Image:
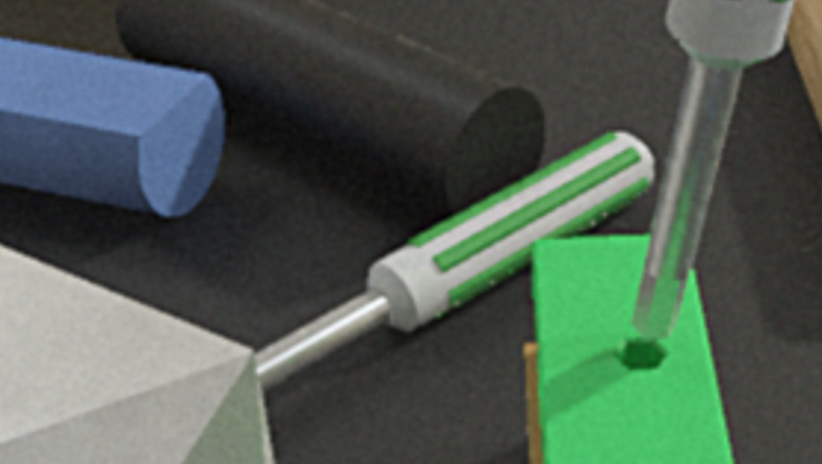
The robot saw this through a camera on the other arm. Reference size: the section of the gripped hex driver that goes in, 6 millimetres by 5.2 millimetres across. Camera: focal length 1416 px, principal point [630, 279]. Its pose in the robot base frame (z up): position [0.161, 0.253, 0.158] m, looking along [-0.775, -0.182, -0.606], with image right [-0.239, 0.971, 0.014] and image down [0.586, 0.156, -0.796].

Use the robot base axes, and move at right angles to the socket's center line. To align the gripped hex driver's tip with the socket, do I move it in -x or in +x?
+x
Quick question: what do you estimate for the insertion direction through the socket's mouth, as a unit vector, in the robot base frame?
[0.00, 0.00, -1.00]
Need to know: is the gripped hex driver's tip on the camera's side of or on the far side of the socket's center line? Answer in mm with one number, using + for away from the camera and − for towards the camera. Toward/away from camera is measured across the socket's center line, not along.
2.0
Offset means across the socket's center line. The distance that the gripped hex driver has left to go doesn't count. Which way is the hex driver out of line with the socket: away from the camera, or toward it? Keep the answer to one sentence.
It is out of line away from the camera.
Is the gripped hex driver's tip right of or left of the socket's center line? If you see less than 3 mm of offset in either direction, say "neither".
neither
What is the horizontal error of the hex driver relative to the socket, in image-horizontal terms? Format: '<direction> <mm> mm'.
right 1.4 mm
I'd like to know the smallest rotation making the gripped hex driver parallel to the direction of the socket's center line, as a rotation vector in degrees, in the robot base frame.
[9, 2, 0]
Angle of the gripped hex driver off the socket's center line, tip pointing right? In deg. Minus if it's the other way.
-9
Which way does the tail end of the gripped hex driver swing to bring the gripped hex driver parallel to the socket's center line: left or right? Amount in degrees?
Left, 9°
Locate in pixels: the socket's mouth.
[640, 353]
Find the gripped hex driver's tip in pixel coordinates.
[652, 327]
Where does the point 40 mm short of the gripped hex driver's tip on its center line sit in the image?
[718, 54]
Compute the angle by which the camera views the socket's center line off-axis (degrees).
50°
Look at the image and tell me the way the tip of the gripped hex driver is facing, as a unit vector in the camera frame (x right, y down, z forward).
[-0.17, 0.78, 0.60]
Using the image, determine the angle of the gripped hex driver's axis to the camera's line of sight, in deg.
52°
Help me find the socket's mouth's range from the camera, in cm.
18.2 cm
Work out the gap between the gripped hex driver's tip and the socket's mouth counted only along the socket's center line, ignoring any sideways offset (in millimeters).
2.7 mm
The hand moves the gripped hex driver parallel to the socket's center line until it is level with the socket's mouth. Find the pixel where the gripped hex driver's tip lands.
[652, 343]
